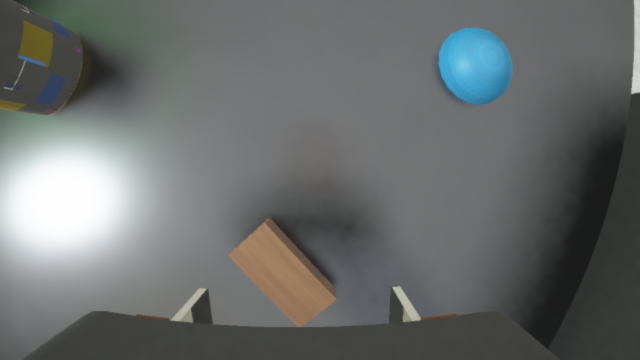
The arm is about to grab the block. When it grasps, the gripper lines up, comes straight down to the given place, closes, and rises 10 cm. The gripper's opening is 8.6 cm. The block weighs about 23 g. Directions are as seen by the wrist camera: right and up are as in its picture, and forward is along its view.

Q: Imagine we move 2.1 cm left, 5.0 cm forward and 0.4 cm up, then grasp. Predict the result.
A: It's held firmly, and lifts cleanly.

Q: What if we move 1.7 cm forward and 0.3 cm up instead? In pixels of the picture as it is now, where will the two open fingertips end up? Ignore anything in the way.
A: (219, 290) and (383, 288)

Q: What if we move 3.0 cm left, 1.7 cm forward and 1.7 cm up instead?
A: (168, 261) and (326, 263)

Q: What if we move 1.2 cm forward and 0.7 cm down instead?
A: (218, 310) and (384, 308)

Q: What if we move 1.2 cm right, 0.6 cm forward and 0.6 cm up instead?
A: (236, 293) and (411, 288)

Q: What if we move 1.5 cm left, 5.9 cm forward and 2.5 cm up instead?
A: (215, 235) and (348, 234)

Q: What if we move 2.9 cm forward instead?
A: (226, 287) and (379, 286)

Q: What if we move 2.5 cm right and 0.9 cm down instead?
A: (262, 326) and (437, 317)
